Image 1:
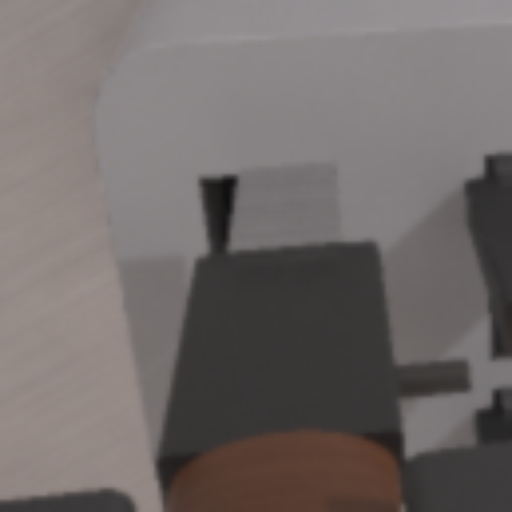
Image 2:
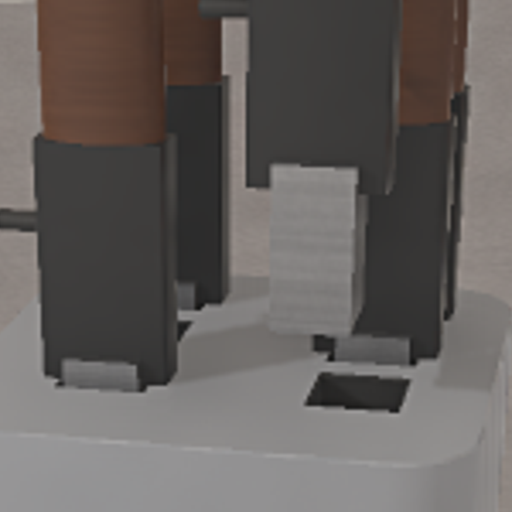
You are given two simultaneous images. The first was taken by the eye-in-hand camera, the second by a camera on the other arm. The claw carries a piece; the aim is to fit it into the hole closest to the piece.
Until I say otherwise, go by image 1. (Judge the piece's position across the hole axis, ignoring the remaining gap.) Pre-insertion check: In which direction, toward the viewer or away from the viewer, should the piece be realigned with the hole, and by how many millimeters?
Away from the viewer, 6 mm
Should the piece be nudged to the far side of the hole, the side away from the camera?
Yes
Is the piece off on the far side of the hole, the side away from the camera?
No
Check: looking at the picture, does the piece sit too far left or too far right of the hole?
Too far right
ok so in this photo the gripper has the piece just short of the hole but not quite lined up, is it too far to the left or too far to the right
too far to the right
